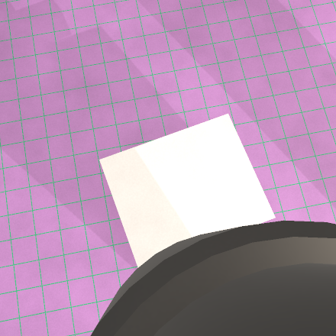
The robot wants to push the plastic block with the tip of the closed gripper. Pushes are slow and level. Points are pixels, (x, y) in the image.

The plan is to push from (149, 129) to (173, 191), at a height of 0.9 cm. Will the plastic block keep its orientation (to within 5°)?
Yes.
